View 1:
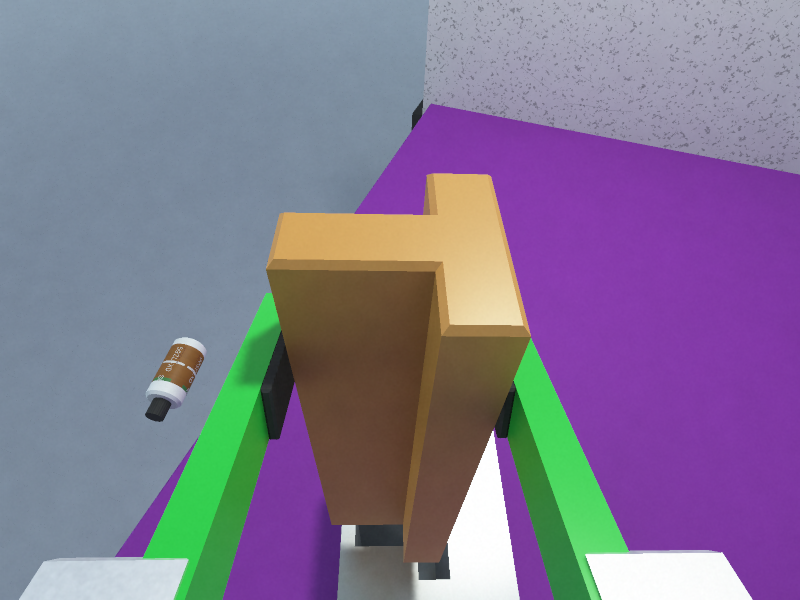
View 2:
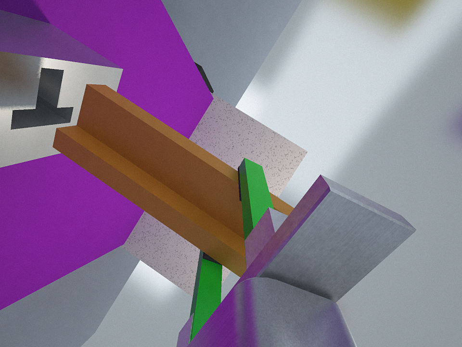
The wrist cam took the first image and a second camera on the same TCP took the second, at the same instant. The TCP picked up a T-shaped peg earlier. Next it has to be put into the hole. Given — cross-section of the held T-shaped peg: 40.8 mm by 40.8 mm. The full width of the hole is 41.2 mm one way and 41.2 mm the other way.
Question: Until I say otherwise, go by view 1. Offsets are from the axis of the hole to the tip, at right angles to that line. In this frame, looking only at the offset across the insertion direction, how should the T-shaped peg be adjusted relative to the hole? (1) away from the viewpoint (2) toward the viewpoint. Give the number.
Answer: 1
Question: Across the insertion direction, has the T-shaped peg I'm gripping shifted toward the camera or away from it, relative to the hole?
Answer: It has shifted toward the camera.
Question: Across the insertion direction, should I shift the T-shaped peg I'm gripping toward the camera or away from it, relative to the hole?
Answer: I should shift it away from the camera.
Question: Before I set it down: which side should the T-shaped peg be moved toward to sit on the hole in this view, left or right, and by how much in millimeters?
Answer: Right, 7 millimeters
